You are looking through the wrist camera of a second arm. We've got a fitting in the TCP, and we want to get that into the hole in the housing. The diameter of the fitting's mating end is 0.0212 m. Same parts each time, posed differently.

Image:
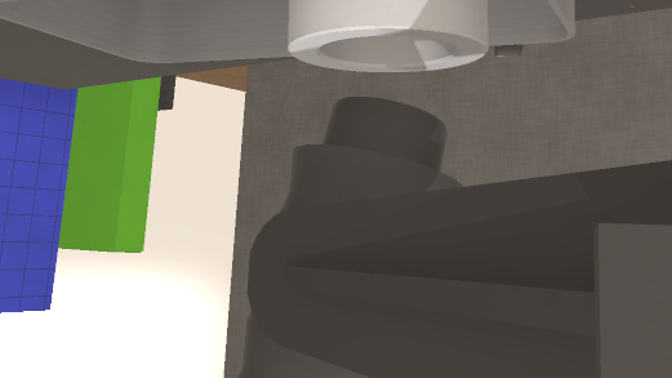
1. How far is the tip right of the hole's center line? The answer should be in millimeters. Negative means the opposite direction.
0

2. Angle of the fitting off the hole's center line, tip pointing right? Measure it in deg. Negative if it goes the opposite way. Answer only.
+13

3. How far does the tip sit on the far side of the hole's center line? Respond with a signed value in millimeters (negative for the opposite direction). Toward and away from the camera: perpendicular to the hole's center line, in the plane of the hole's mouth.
+3

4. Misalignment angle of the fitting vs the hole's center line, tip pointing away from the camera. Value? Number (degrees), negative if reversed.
+8

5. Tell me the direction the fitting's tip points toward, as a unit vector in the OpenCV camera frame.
[0.22, -0.91, 0.35]

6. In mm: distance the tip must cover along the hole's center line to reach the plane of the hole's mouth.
11 mm

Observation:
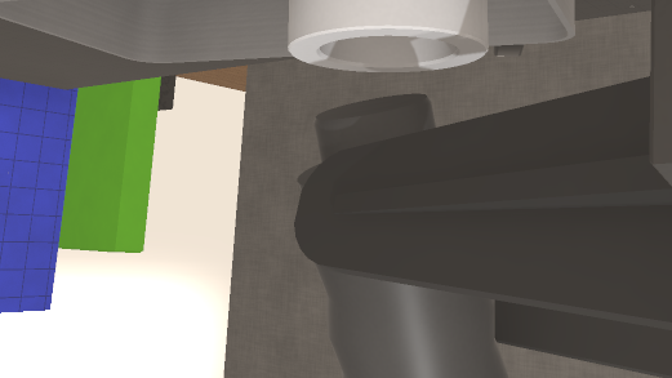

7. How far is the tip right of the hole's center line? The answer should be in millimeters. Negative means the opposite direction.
-3

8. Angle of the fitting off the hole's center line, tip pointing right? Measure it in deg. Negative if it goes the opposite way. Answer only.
-11

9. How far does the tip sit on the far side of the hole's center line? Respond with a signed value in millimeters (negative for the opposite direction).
+2

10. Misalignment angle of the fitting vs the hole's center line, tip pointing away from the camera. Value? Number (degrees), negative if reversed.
-17

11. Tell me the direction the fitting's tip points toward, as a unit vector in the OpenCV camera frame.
[-0.18, -0.98, -0.07]

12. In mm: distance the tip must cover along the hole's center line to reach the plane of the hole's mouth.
9 mm

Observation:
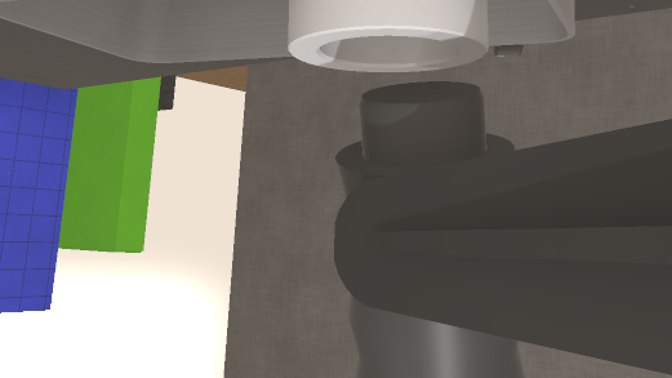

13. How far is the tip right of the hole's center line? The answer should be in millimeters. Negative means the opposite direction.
+6

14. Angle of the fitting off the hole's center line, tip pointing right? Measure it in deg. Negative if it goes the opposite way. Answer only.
-4

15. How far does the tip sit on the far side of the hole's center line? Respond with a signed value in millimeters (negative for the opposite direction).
-4

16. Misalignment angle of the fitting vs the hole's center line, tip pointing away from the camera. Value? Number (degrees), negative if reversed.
-20

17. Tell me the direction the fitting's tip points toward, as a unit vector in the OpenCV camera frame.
[-0.07, -0.99, -0.13]

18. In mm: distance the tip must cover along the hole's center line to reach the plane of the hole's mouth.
8 mm

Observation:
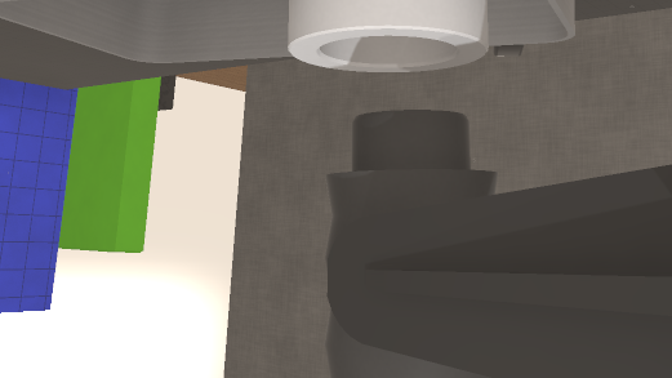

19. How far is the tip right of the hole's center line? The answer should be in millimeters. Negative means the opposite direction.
+4

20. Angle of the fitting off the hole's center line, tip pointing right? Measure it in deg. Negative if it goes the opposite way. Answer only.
-1

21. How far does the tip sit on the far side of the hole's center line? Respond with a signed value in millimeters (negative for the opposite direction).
+5

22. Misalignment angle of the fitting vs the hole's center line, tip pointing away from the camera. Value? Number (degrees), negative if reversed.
-1

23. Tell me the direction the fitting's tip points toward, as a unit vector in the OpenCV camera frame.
[-0.01, -0.98, 0.21]

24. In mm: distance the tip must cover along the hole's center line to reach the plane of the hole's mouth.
11 mm

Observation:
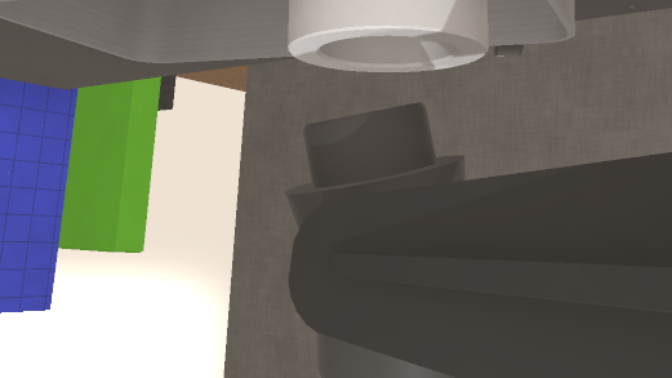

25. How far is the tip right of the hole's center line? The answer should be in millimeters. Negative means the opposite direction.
-4

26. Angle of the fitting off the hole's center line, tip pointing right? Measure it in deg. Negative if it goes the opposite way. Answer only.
-11

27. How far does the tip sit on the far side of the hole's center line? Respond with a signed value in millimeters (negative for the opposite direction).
-5

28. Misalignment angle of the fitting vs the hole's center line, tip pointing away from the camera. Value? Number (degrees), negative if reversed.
-8

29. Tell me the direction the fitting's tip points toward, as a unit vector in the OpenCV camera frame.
[-0.19, -0.98, 0.07]

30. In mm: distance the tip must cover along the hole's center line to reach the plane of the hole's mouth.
12 mm

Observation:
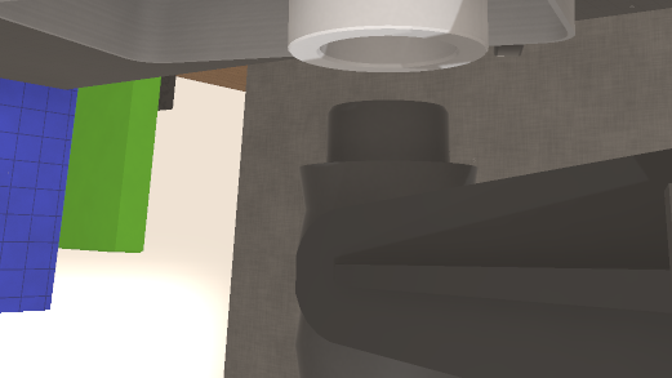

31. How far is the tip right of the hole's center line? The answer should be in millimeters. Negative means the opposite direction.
0

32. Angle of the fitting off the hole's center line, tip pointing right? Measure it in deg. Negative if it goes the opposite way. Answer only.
0

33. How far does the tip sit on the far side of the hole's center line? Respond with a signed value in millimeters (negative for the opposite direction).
0

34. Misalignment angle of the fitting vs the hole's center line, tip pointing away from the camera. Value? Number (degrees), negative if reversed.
0

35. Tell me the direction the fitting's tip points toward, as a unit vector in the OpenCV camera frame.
[0.00, -0.97, 0.22]

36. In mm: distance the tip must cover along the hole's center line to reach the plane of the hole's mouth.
10 mm

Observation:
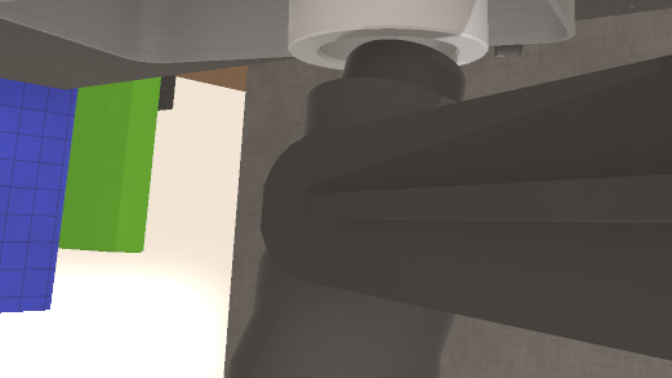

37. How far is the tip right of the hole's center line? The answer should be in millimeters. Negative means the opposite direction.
+3

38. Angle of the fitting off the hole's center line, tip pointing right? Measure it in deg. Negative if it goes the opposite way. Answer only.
+12

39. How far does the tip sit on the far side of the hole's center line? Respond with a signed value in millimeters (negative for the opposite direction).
-3

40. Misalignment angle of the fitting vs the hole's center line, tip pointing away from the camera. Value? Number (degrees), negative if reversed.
+17

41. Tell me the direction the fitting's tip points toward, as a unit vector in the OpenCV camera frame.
[0.21, -0.85, 0.49]

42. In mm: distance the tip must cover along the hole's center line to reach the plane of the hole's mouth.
4 mm

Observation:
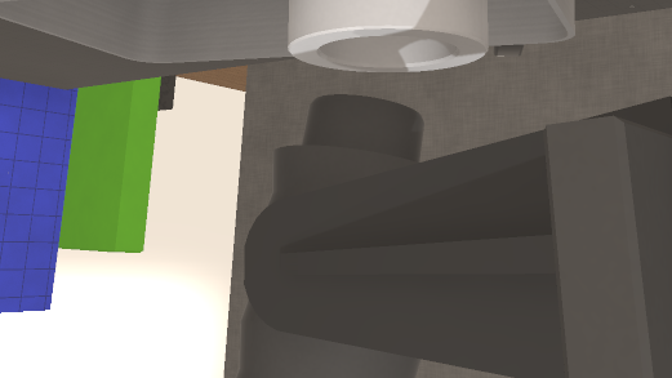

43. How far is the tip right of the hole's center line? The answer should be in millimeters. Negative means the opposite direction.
-4

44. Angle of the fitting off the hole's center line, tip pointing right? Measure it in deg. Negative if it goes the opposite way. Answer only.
+8

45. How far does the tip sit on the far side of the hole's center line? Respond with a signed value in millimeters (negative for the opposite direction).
+5

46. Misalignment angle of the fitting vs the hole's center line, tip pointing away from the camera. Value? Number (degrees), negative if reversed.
+6

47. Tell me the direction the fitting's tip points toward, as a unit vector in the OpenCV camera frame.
[0.14, -0.94, 0.32]

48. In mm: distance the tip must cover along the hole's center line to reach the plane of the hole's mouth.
10 mm
